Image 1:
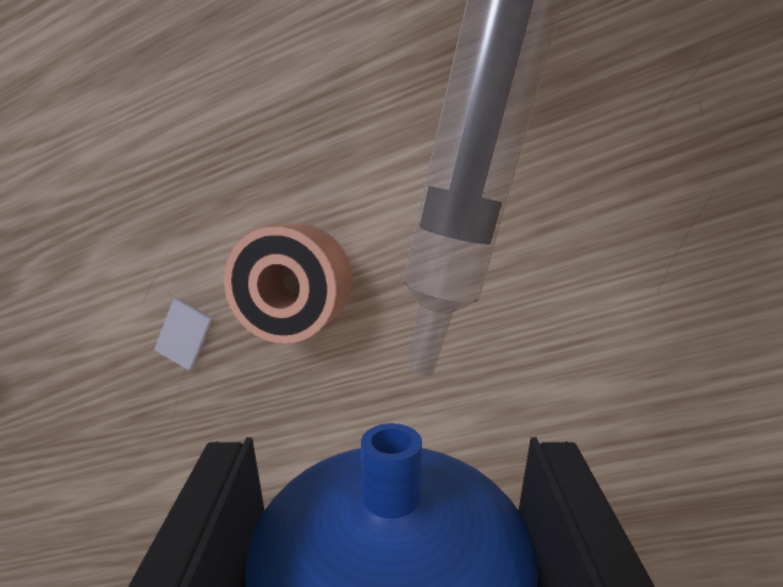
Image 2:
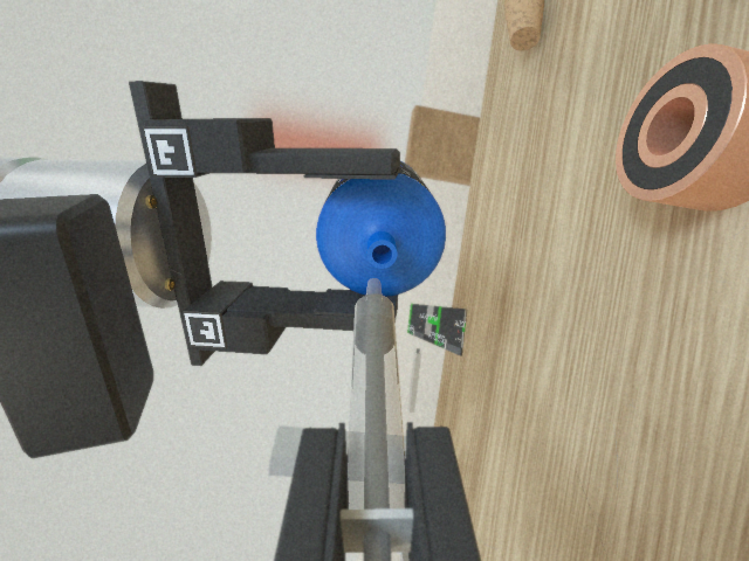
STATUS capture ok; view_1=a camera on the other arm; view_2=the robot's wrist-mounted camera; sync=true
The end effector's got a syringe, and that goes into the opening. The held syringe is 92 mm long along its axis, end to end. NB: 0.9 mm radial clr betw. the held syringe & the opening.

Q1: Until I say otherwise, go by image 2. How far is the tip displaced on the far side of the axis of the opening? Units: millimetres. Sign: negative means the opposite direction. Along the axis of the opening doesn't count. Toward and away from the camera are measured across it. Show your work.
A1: Image 2: tip at (374, 283), opening at (382, 254)
Image 1: tip at (420, 369), opening at (391, 440)
Let g be the gap along the axis, d the offset away from image 2's camera, and s the offset to the right in image 2
s ≈ -3.1 mm
In image 2 it looks 9.3 mm out along the axis: 0.33 g + 0.94 d + 0.03 s = 9.3
In image 1 it looks 10.9 mm out along the axis: 0.82 g + 0.02 d + 0.57 s = 10.9
Solving: g = 15.3 mm, d = 4.6 mm
Final answer: 4.6
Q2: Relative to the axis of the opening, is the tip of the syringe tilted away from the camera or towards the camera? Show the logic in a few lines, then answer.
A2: Tip at (374, 283)
50 mm back along its center line: (375, 409)
If it were straight, that would be at (374, 374)
The difference has a component of 38.3 px away from the camera
At about 3.65 px/mm, that's 38.3 / 3.65 = 10.5 mm
Its rear end leans asin(10.5 / 50) = 12° that way, so its tip points towards the camera
Final answer: Towards
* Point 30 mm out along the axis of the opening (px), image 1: (391, 275)
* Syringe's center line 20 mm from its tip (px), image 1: (451, 248)
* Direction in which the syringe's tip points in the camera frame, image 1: [-0.21, 0.94, 0.26]
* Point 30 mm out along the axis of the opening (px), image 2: (384, 288)
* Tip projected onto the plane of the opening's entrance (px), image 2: (373, 266)
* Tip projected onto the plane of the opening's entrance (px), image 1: (418, 451)
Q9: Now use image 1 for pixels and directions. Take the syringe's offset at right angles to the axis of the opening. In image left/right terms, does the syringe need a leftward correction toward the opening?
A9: Yes
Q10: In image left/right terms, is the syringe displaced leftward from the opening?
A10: No
